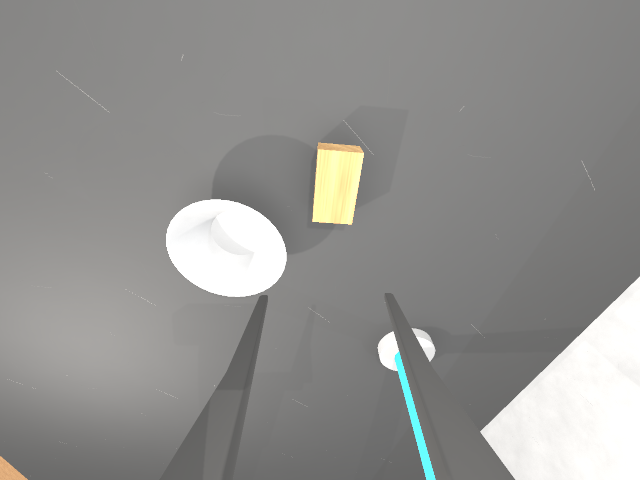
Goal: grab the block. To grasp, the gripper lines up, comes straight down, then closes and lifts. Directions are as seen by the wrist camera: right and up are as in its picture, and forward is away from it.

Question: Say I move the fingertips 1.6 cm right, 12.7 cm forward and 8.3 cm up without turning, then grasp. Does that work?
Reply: Yes.
